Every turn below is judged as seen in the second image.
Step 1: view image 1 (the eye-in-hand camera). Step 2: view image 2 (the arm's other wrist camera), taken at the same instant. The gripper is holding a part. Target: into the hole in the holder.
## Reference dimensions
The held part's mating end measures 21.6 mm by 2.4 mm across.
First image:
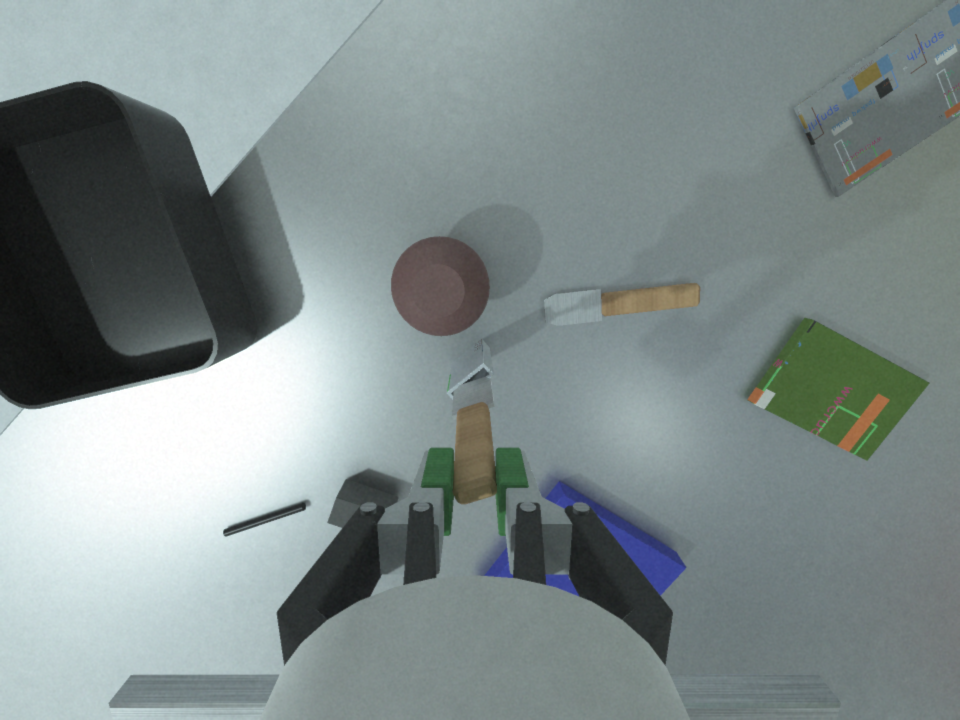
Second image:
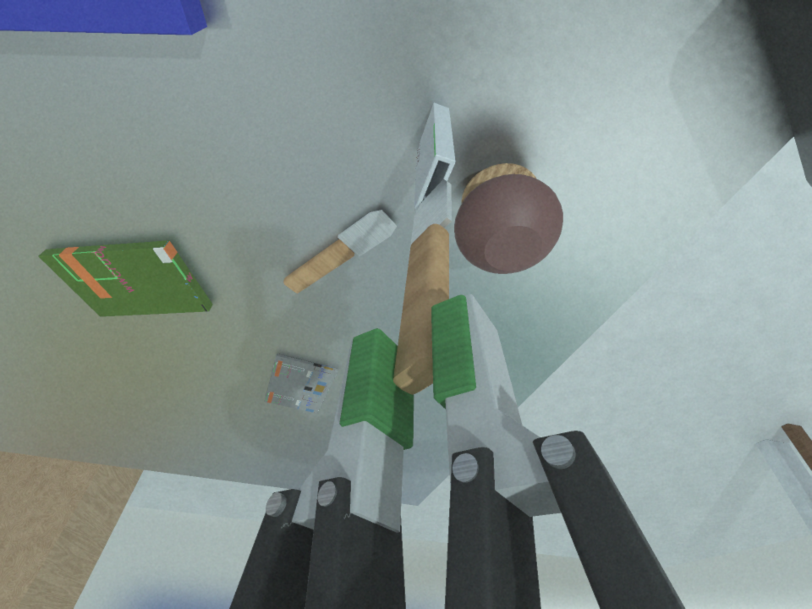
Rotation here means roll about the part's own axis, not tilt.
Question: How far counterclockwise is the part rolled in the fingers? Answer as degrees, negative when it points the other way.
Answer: 20
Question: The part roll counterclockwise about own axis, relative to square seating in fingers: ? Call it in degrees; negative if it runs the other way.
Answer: 20
